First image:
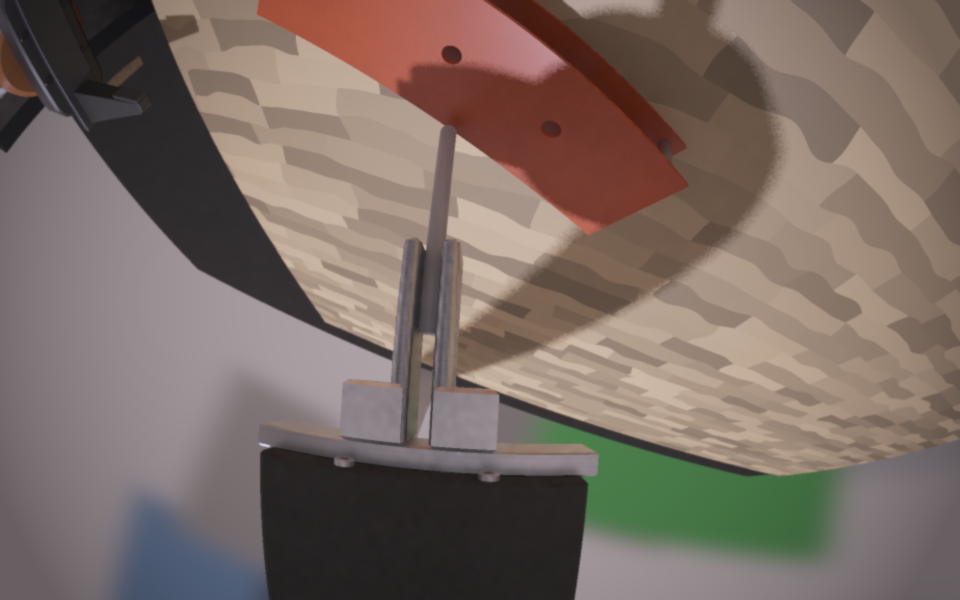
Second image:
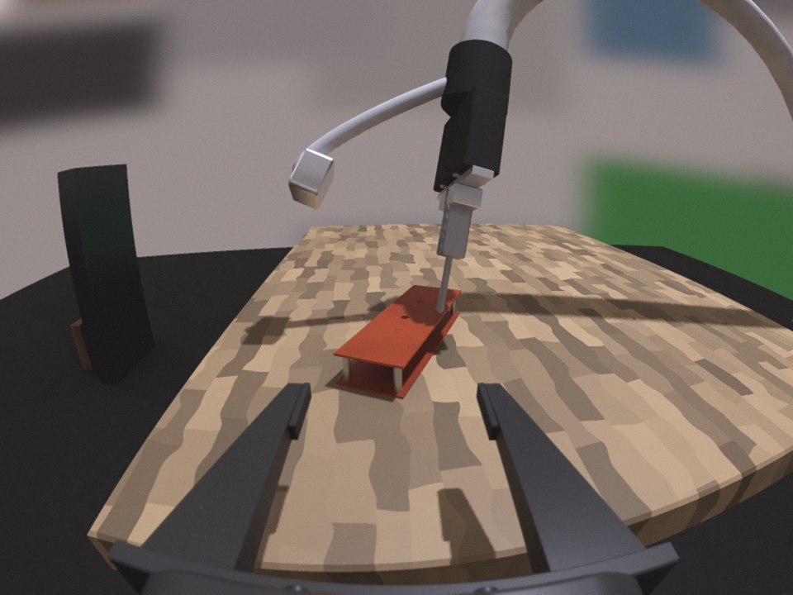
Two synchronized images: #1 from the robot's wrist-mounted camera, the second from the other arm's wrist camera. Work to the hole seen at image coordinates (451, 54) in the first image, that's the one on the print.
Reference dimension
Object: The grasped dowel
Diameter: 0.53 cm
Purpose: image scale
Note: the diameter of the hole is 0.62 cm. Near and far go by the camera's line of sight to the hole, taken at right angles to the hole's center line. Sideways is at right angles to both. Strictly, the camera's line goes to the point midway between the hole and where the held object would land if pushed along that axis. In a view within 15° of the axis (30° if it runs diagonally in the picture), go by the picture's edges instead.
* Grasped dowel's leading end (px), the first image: [449, 126]
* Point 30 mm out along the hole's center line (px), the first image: [399, 111]
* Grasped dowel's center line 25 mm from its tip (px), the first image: [441, 194]
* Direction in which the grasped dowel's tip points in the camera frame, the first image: [0.05, -0.97, 0.22]
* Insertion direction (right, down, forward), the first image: [0.34, -0.84, 0.43]
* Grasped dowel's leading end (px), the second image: [439, 313]
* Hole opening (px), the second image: [404, 317]
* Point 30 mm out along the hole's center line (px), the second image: [404, 277]
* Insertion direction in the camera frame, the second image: [0.01, 0.94, 0.33]
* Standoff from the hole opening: 1.7 mm
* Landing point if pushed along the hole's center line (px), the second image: [439, 315]
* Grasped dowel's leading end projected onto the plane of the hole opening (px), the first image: [451, 123]

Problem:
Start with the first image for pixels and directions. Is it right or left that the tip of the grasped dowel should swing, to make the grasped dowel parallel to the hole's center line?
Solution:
Right

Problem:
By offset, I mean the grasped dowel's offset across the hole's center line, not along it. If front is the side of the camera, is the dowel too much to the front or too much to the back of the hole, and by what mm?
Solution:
Too much to the back, 21.7 mm.

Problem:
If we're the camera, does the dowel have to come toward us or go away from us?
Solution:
toward us

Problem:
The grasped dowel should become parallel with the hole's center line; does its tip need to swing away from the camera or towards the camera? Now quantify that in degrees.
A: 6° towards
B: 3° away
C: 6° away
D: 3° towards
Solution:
B
